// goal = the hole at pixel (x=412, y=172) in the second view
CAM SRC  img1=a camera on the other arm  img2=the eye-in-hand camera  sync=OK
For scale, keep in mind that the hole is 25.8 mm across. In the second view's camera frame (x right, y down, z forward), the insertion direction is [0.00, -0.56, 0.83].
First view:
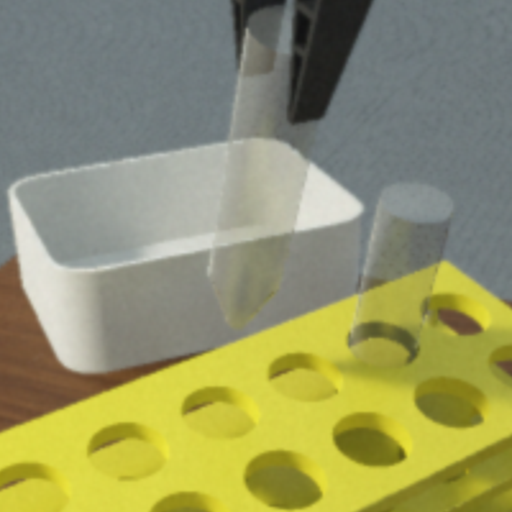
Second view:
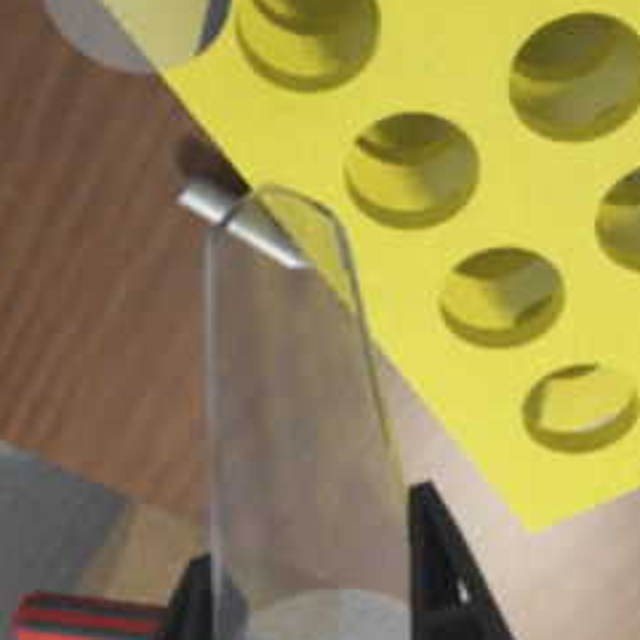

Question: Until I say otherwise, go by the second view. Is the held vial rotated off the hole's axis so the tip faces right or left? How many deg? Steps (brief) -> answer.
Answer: Tip at [270, 195]
50 mm back along its center line: [291, 363]
If it were straight, that would be at [253, 377]
The difference has a component of 38.8 px right
At about 7.12 px/mm, that's 38.8 / 7.12 = 5.4 mm
Its rear end leans asin(5.4 / 50) = 6° that way, so its tip points left
Answer: Left, 6°

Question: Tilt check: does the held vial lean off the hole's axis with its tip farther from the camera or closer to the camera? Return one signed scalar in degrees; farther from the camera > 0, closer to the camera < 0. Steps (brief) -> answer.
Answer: If it were straight, the held vial would be seen about 31° from end-on
It's seen about 28° from end-on
Its rear end leans 31 - 28 = 3° closer to the camera, so its tip points farther from the camera
Answer: 3

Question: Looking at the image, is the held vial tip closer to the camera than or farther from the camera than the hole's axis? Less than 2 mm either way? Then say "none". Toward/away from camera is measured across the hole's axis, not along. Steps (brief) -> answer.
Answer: The second view: tip at [270, 195], hole at [412, 172]
The first view: tip at [236, 323], hole at [220, 412]
Let g be the gap along the axis, d the offset away from the second view's camera, and s the offset to the right in the second view
s ≈ -25.8 mm
In the second view it looks 1.4 mm out along the axis: 0.5 g + 0.86 d + 0.1 s = 1.4
In the first view it looks 29.8 mm out along the axis: 0.74 g - 0.07 d - 0.67 s = 29.8
Solving: g = 16.4 mm, d = -4.9 mm
Answer: Closer

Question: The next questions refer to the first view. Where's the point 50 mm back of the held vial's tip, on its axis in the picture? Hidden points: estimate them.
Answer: [259, 200]

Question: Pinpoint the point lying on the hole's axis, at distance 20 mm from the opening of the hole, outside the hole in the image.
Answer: [225, 364]

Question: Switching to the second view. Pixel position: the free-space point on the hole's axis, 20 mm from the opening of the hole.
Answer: [417, 229]

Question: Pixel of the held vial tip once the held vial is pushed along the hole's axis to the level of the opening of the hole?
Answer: [274, 150]

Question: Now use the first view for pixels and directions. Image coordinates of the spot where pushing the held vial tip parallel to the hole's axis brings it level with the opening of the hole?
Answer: [231, 361]

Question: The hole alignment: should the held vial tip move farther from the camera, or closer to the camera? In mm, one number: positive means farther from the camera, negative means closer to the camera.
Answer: -26.2
